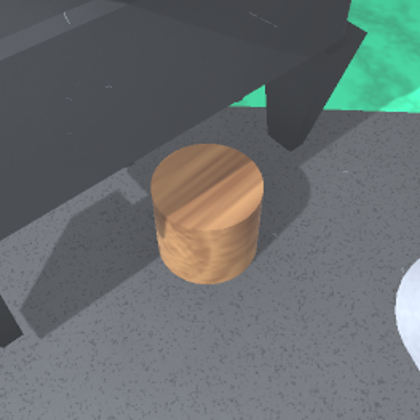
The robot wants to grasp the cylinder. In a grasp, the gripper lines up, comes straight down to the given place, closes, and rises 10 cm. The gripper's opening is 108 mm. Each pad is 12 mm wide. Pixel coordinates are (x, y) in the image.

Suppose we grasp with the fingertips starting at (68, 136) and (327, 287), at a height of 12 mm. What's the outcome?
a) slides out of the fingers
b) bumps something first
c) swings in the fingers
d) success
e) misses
d
